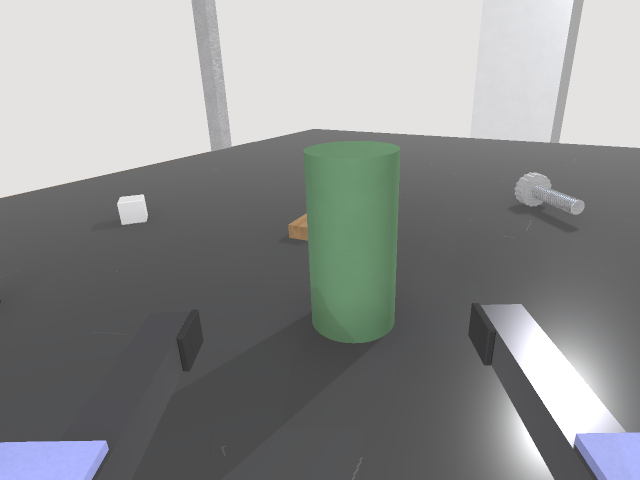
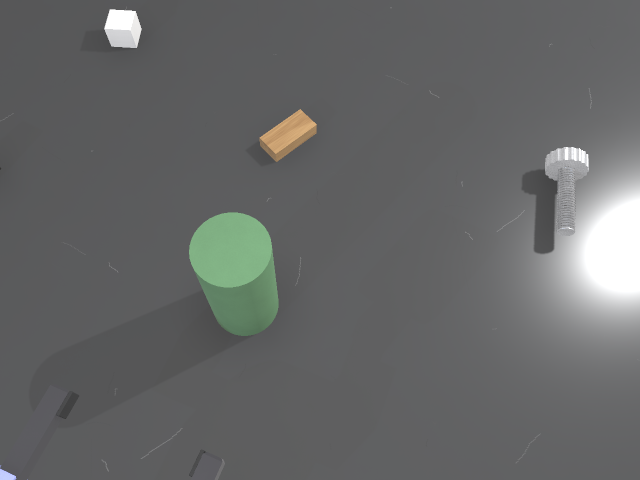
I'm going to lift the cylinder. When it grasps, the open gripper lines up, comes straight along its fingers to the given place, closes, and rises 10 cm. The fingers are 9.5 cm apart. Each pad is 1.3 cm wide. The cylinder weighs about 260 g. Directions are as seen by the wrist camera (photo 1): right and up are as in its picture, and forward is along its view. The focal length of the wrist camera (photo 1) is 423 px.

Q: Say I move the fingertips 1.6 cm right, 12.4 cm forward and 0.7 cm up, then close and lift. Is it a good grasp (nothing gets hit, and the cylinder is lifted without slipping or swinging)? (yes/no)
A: yes
